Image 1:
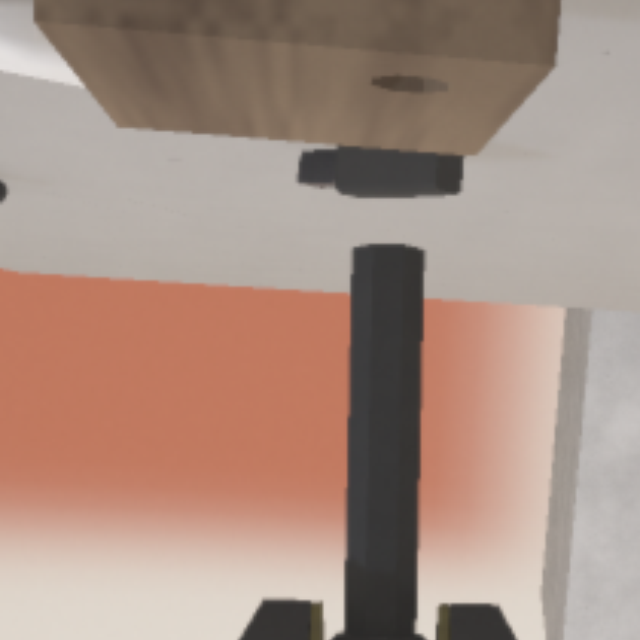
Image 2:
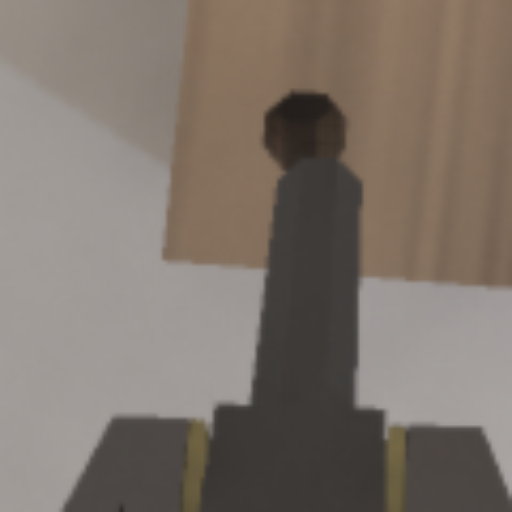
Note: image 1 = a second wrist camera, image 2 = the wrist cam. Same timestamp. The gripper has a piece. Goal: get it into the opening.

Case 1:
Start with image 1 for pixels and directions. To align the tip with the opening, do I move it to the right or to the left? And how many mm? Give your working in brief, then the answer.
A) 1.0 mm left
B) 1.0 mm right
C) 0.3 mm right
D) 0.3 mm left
Tip at (388, 252), opening at (410, 84)
Gap along the axis ≈ 14.8 mm
Pushed straight in, it lands at (399, 81)
Its miss has a component of 11.2 px to the left
Scale that way ≈ 11.24 px/mm
Offset = 11.2 / 11.24 = 1.0 mm
Answer: B
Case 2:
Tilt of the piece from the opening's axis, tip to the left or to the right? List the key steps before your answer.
Tip at (388, 252)
30 mm back along its center line: (381, 583)
If it were straight, that would be at (367, 579)
The difference has a component of 14.2 px to the right
At about 10.84 px/mm, that's 14.2 / 10.84 = 1.3 mm
Its tail end leans asin(1.3 / 30) = 2° that way, so its tip points to the left
Answer: Left
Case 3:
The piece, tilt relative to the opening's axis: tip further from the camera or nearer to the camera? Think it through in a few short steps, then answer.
If it were straight, the piece would be seen about 86° from end-on
It's seen about 77° from end-on
Its tail end leans 86 - 77 = 9° nearer to the camera, so its tip points further from the camera
Answer: Further
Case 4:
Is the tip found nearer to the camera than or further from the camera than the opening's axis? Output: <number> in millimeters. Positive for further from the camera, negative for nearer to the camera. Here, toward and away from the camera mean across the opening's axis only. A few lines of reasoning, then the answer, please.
Image 1: tip at (388, 252), opening at (410, 84)
Image 2: tip at (319, 197), opening at (305, 132)
Let g be the gap along the axis, d the offset away from image 1's camera, and s the offset to the right in image 1
s ≈ -1.0 mm
In image 1 it looks 14.4 mm out along the axis: 0.98 g + 0.19 d = 14.4
In image 2 it looks 4.9 mm out along the axis: 0.28 g - 0.96 d - 0.06 s = 4.9
Solving: g = 14.8 mm, d = -0.7 mm
Answer: -0.7
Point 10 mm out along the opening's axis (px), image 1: (402, 199)
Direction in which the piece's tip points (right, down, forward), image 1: [0.02, -1.00, -0.01]
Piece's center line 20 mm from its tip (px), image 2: (308, 337)
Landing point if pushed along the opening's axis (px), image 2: (316, 141)
